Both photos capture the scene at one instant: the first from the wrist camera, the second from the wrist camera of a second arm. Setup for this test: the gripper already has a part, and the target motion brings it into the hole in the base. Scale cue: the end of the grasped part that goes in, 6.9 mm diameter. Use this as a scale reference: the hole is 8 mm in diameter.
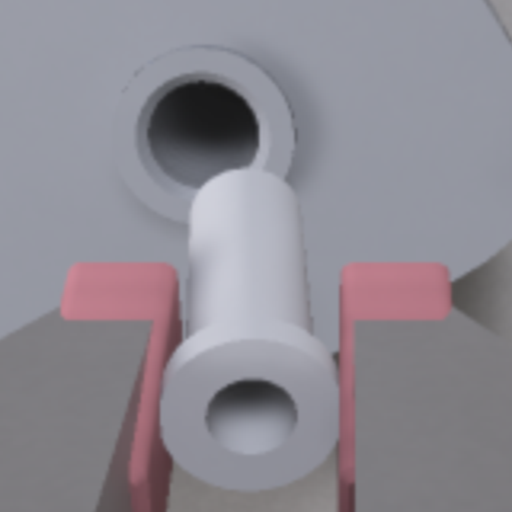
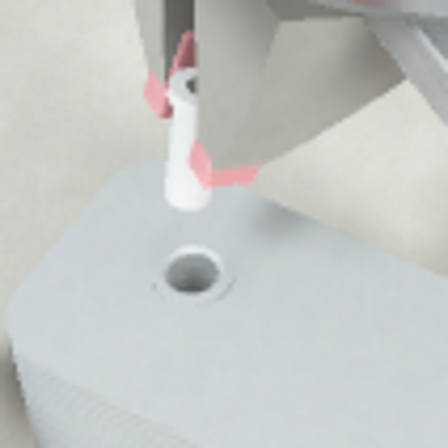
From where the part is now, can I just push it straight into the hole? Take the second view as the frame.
Not yet. Swing the part's rear end 9.3° left and 8.6° to the near side, pivoting on its tip. Shift the part 4 mm to the near side. Then slide it straight in.
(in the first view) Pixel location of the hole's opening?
(202, 138)
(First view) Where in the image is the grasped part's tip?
(246, 217)
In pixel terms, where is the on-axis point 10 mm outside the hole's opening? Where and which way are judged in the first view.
(188, 177)
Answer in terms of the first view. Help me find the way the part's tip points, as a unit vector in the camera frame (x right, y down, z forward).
[-0.08, -0.42, 0.90]
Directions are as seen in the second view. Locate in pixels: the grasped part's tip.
(187, 194)
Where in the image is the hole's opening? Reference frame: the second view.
(192, 269)
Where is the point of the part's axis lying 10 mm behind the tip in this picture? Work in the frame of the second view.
(194, 143)
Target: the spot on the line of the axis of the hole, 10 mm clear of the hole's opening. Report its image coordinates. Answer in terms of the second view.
(189, 230)
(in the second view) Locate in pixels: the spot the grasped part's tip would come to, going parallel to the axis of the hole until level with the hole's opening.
(191, 248)
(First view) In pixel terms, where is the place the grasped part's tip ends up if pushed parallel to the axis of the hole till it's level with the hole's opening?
(258, 160)
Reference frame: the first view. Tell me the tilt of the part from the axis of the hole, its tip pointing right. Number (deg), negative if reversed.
-7.6
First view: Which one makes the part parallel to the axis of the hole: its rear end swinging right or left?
Left
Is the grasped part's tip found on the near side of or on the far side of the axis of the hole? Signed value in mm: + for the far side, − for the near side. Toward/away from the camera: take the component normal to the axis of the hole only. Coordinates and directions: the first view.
0
